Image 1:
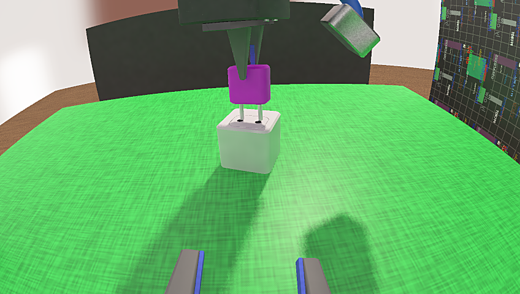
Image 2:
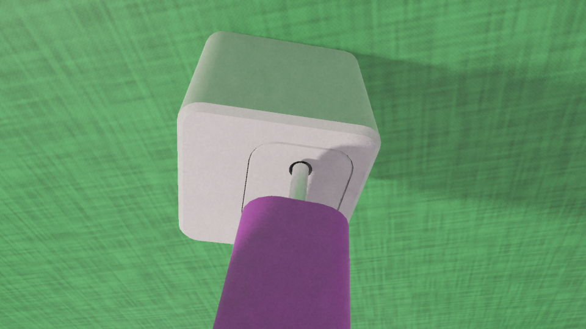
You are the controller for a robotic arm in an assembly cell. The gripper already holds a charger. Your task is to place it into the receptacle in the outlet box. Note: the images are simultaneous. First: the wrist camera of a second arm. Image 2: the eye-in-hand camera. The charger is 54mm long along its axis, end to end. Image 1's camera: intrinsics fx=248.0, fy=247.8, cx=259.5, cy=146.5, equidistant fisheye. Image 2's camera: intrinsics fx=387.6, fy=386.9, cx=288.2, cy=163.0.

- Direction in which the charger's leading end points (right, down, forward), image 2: [0.10, -0.66, 0.74]
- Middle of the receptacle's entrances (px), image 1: (249, 121)
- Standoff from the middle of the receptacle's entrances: 2 mm
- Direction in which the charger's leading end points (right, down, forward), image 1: [0.03, 0.92, 0.40]
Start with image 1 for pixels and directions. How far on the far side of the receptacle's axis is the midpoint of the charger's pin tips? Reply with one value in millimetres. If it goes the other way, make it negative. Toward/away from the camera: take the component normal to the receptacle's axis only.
-1
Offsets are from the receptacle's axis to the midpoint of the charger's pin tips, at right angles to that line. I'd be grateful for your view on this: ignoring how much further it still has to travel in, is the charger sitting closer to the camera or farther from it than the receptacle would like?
closer
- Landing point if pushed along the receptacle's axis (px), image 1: (251, 121)
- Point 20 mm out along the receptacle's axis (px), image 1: (248, 102)
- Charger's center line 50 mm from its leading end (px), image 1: (248, 69)
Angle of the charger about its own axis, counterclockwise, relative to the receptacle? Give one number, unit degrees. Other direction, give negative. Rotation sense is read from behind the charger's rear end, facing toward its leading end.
1
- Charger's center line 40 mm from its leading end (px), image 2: (278, 326)
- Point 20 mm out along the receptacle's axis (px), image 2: (295, 248)
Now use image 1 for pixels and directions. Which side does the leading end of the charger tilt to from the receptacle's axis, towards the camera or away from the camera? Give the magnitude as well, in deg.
Towards, 6°
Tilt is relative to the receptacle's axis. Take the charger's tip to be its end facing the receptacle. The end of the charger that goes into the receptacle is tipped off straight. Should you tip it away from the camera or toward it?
away
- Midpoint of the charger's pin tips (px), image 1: (251, 120)
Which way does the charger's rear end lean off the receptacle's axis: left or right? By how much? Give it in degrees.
0°
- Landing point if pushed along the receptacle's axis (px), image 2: (295, 187)
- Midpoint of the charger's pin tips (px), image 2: (295, 191)
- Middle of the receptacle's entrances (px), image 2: (294, 193)
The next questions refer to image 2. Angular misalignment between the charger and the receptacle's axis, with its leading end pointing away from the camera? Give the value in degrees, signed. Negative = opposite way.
-1
